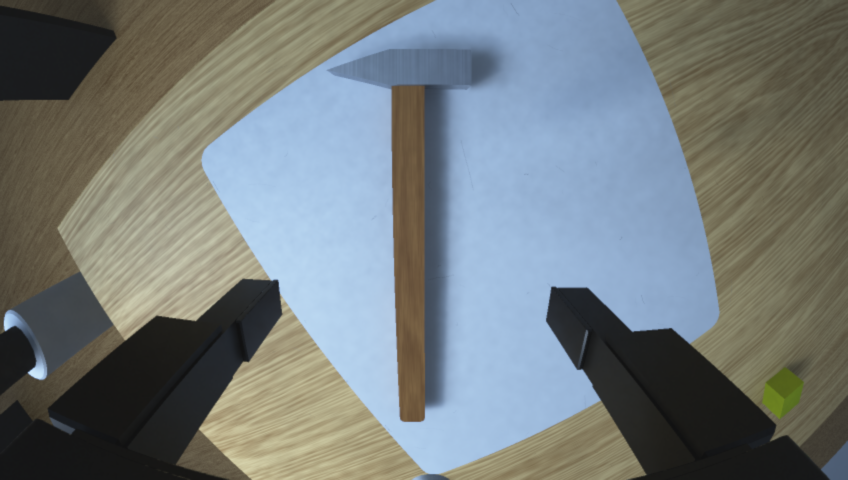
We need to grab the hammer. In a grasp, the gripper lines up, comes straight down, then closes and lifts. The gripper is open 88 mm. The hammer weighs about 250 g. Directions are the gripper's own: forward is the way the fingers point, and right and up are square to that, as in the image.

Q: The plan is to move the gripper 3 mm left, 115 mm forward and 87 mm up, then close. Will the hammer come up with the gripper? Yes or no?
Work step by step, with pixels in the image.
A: Open fingertips: (339, 77) and (489, 80)
Their height above the table: 7 mm
Way in: a finger hits the hammer at (334, 72).
Answer: No

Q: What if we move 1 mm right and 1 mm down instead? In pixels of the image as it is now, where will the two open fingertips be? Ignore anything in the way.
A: (284, 301) and (550, 307)

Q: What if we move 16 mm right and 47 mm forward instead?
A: (350, 255) and (547, 259)

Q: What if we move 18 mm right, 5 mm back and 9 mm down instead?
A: (331, 332) and (595, 333)
